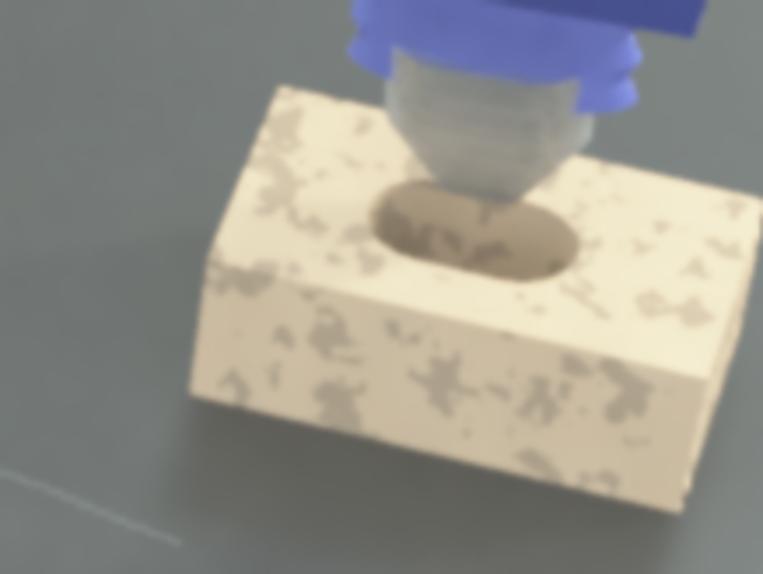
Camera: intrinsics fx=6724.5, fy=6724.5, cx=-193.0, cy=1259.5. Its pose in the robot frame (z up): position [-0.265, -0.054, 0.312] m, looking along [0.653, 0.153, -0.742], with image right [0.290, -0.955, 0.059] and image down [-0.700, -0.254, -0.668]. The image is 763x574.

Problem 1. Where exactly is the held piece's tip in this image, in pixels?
[483, 181]
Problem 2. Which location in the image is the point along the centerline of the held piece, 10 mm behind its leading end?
[492, 65]
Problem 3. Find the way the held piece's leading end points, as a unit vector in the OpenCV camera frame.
[0.01, 0.68, 0.73]
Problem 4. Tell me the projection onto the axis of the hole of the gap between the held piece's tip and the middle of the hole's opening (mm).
2.9 mm
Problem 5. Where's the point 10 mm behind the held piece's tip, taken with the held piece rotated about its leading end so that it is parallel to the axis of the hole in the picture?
[502, 67]
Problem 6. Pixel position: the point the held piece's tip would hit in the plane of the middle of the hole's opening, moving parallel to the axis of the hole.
[477, 214]
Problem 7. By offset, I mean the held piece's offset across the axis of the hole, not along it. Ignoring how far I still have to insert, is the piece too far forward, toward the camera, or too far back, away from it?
It's too far back.
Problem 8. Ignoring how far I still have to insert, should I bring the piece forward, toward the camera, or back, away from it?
I should bring it forward.
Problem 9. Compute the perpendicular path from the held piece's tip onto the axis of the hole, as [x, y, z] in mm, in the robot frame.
[-1.9, -0.1, 0.0]
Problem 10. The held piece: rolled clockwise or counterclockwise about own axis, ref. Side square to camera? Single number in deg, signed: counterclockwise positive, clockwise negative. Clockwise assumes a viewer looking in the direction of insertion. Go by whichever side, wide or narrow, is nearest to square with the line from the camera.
-11
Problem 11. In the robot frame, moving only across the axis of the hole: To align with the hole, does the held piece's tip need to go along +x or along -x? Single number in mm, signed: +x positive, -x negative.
-1.9
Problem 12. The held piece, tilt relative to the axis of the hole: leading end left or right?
Right
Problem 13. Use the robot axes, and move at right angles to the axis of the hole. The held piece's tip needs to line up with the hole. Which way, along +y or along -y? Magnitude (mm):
-y, 0.1 mm
